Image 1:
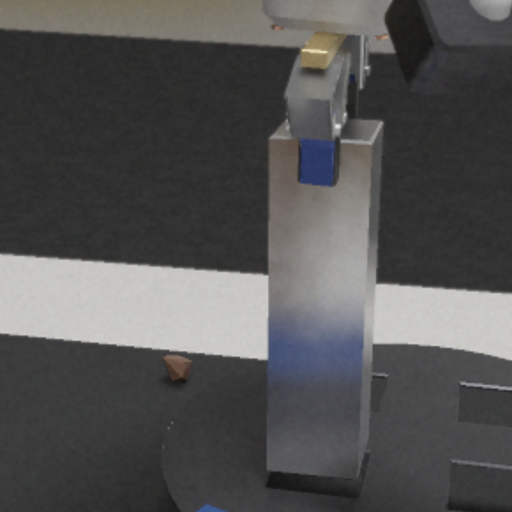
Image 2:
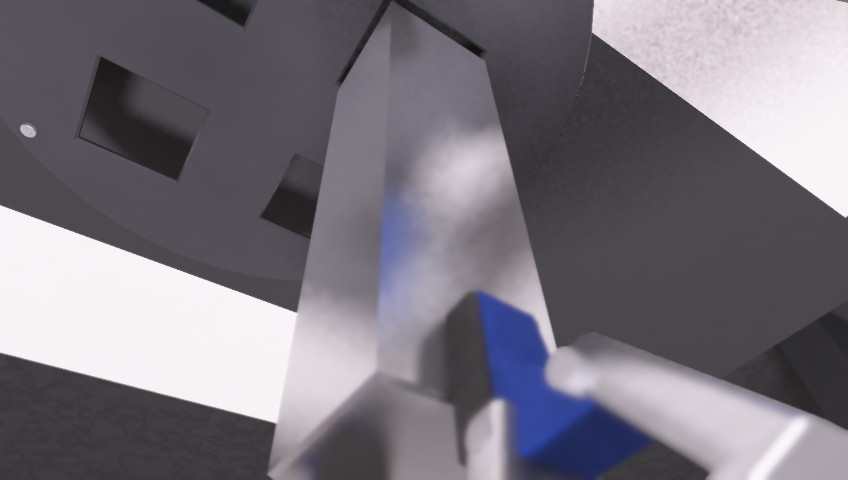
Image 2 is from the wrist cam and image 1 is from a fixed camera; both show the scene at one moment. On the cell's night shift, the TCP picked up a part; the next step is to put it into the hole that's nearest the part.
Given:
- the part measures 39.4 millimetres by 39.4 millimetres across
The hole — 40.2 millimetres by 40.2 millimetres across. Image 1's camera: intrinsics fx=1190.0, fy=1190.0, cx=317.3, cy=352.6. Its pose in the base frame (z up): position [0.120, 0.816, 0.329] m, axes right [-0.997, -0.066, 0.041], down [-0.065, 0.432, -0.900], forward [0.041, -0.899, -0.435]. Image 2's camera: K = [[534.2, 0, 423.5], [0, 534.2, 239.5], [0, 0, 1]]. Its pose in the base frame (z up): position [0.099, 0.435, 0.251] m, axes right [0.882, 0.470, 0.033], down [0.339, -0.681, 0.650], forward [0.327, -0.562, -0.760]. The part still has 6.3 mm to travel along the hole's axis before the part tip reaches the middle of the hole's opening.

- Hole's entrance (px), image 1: [318, 468]
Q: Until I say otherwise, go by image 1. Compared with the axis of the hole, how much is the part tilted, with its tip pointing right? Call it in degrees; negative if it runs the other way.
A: 1
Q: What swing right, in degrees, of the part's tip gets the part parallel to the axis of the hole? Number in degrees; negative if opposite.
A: -1
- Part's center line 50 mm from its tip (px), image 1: [321, 351]
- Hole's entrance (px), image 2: [410, 67]
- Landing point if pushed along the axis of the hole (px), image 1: [318, 467]
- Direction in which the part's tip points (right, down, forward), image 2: [-0.03, -0.69, 0.73]
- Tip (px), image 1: [318, 455]
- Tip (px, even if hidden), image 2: [410, 75]
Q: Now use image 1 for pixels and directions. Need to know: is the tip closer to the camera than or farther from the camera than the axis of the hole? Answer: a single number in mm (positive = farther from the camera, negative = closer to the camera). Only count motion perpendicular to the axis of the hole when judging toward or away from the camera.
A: 0.2
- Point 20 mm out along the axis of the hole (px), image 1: [320, 428]
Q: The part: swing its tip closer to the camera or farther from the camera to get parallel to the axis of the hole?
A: Farther
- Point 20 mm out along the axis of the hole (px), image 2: [410, 90]
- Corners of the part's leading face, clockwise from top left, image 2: [393, 3], [480, 60], [424, 134], [341, 89]
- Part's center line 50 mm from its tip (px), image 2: [411, 150]
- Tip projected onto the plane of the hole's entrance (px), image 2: [409, 68]
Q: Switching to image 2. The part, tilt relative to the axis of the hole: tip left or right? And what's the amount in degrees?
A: 0°
